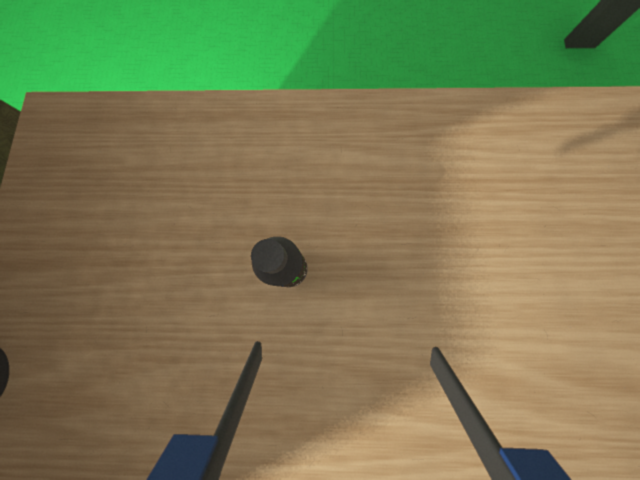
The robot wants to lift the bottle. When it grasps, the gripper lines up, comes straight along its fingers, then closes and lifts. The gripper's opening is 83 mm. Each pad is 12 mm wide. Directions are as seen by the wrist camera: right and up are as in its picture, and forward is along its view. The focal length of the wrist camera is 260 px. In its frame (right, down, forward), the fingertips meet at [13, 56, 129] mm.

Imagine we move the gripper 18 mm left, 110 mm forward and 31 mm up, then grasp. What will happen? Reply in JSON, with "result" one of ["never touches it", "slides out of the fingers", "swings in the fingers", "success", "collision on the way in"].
{"result": "collision on the way in"}

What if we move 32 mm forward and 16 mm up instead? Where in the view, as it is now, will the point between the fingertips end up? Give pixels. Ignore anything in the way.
[340, 305]

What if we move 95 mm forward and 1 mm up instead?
[334, 304]

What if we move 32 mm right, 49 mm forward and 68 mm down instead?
[384, 421]

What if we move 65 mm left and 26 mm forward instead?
[231, 333]

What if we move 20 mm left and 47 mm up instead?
[304, 259]

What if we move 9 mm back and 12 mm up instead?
[347, 335]

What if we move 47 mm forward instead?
[338, 322]

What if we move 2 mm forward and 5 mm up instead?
[345, 341]
